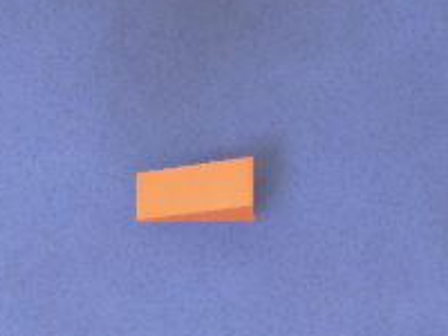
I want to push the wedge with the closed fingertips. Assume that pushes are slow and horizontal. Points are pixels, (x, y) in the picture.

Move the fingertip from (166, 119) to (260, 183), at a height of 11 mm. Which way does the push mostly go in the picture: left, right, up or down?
right

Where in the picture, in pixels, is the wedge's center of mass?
(210, 192)

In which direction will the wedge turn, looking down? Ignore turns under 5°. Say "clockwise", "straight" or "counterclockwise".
clockwise
